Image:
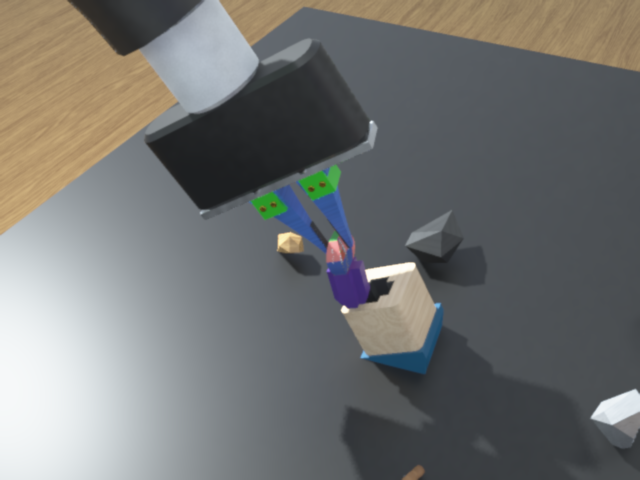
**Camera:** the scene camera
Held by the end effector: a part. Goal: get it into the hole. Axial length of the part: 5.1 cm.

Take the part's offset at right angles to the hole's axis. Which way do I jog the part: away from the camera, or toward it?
away
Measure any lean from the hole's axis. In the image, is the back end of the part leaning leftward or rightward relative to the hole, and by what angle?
Rightward, 11°
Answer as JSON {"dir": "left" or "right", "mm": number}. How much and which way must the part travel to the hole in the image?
{"dir": "right", "mm": 15.1}
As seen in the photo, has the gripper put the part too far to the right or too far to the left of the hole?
It has put it too far to the left.
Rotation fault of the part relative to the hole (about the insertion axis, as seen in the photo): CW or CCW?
CCW
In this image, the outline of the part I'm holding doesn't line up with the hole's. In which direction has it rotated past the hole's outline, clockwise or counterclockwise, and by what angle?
Counterclockwise, 9°.
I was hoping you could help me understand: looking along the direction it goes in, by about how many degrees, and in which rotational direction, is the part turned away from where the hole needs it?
9° counterclockwise
